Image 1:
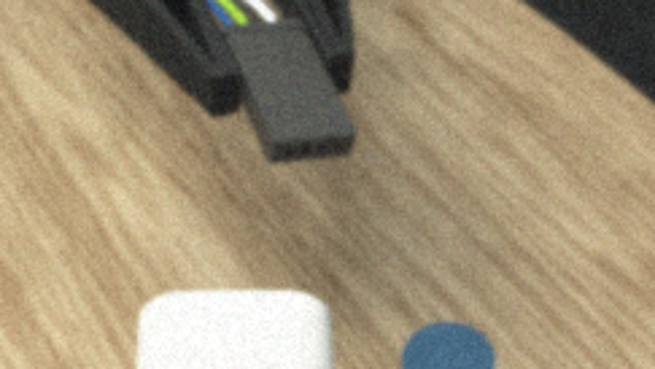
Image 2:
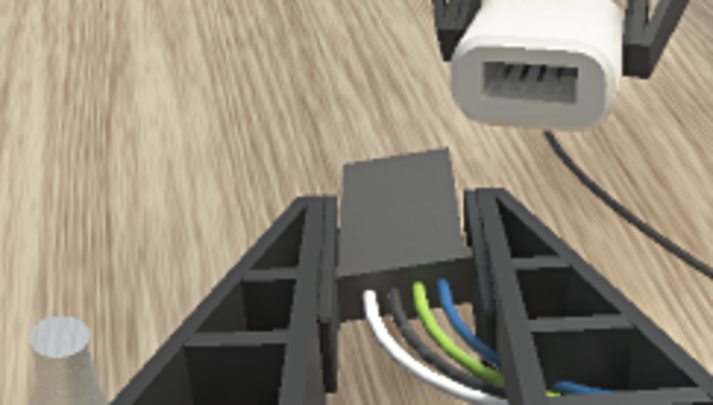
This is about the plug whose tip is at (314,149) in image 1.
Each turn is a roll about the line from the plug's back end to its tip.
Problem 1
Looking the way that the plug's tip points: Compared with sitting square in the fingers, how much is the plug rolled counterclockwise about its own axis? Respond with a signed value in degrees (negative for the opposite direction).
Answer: 7.4

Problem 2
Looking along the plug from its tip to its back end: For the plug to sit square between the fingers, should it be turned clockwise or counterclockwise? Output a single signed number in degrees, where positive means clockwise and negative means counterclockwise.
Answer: -7.4

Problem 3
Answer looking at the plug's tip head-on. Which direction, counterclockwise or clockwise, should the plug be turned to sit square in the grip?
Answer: counterclockwise

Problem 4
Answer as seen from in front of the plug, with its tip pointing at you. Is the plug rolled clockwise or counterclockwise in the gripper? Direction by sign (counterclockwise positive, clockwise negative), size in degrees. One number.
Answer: -7.4
